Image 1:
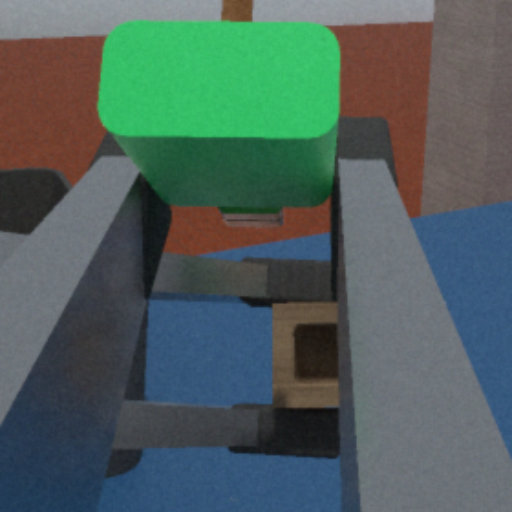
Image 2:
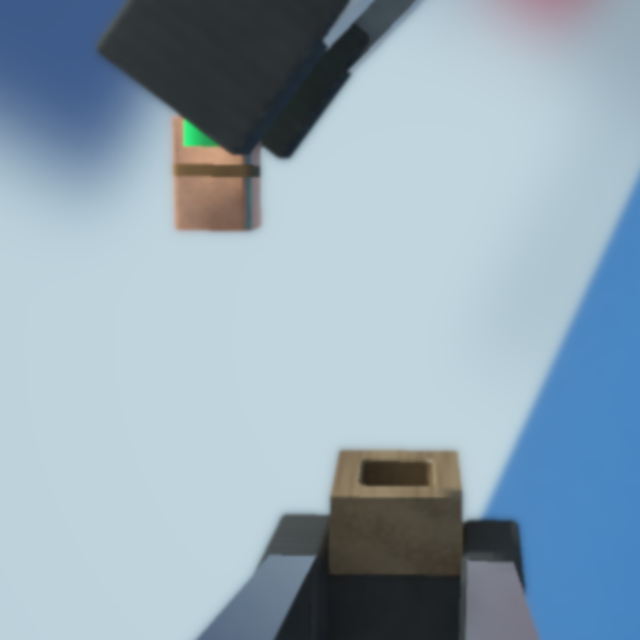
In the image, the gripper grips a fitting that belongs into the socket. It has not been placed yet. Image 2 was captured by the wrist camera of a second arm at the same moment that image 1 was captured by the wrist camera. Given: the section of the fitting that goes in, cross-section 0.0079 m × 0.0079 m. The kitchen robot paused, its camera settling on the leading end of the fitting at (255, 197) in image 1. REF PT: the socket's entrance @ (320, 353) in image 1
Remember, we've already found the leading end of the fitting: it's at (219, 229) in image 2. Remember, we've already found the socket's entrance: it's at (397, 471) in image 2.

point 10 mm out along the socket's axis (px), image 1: (314, 351)
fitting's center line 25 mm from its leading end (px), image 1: (244, 159)
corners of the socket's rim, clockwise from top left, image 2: (364, 458), (432, 459), (433, 485), (360, 485)
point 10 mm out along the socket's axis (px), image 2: (398, 391)
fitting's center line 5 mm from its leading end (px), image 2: (218, 181)
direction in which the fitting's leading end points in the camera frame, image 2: [-0.02, 0.99, 0.16]
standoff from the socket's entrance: 29.5 mm
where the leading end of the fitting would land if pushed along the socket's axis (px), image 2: (227, 490)
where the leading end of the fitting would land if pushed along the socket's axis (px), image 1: (282, 228)
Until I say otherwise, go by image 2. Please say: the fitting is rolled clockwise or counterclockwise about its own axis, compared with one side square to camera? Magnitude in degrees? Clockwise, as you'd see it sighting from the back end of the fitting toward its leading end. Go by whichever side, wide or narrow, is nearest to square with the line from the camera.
12° clockwise
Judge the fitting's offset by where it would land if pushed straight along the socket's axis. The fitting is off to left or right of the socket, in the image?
Left
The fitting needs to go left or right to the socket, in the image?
Right
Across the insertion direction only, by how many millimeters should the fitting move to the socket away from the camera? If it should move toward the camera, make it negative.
+4.1 mm
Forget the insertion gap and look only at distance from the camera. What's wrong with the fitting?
Too close to the camera.
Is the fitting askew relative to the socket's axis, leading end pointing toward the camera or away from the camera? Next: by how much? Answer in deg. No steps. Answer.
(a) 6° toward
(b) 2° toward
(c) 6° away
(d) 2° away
a
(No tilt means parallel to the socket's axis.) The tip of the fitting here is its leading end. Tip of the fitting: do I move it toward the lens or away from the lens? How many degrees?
Away from the lens, 6°
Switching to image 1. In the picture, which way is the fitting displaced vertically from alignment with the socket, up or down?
Up
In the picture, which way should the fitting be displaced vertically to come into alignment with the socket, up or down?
Down
